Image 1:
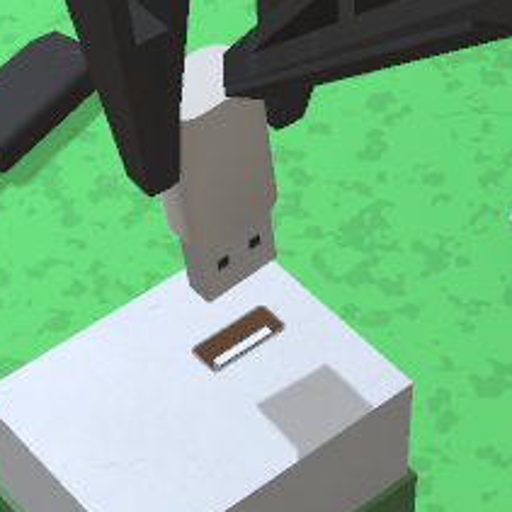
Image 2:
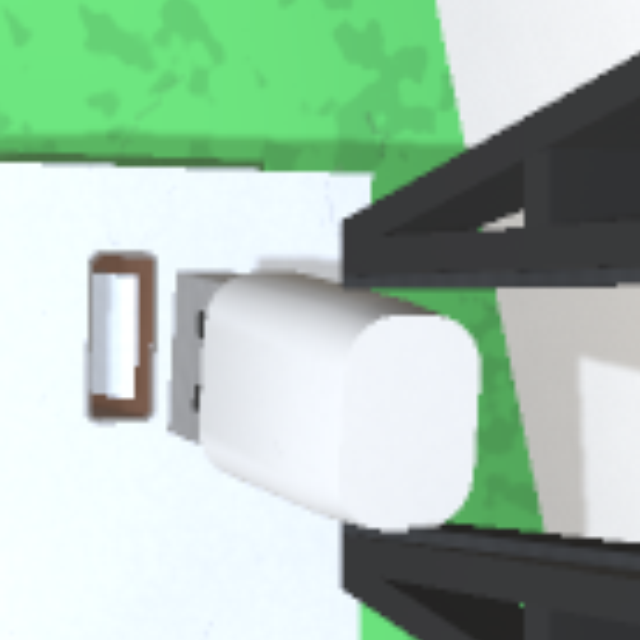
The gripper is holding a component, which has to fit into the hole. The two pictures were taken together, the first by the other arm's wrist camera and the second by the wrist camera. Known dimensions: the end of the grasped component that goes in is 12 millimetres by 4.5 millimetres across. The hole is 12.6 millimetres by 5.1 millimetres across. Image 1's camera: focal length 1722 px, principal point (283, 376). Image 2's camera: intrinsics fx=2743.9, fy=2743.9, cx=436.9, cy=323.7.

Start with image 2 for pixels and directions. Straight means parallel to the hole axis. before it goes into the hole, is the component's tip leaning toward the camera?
no

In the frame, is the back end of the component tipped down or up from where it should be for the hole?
down
